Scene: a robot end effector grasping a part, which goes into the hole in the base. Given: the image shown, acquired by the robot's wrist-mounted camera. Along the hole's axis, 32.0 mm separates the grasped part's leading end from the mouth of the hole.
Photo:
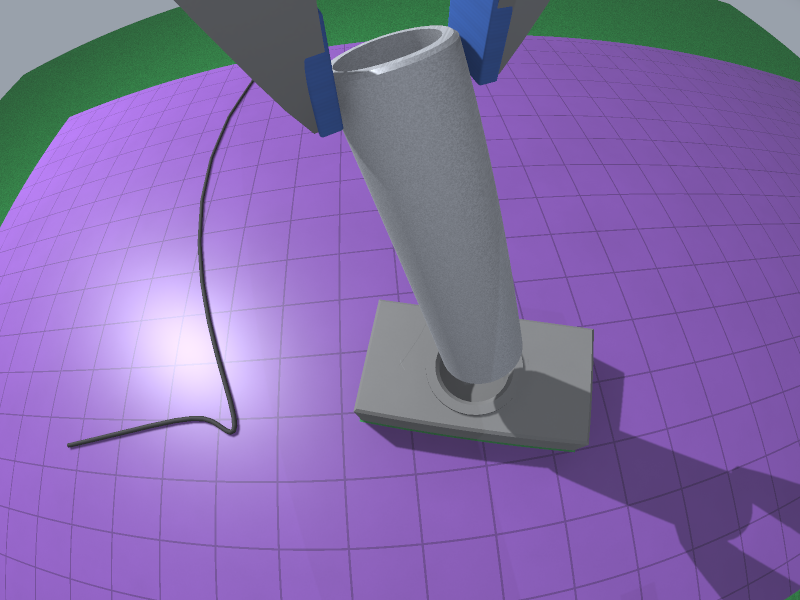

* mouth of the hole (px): [474, 366]
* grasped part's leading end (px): [481, 347]
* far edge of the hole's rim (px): [484, 334]
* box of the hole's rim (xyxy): [439, 333, 509, 401]
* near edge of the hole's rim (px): [464, 399]
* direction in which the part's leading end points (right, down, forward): [0.30, 0.64, 0.71]
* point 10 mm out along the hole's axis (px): [476, 360]
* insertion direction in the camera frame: [0.08, 0.43, 0.90]
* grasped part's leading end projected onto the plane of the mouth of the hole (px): [475, 369]
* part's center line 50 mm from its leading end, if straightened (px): [497, 295]
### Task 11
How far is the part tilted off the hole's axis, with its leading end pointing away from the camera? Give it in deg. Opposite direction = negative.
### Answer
-10.4
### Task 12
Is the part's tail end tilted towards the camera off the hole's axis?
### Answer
no
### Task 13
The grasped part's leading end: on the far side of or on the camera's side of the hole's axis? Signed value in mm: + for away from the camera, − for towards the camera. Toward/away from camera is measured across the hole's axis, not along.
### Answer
-1
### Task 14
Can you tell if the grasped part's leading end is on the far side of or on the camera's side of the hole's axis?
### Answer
camera's side
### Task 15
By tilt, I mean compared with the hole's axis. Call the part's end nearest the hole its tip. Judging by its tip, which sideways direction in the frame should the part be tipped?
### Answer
Left
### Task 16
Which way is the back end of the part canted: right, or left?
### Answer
It's canted left.
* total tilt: 20.6°
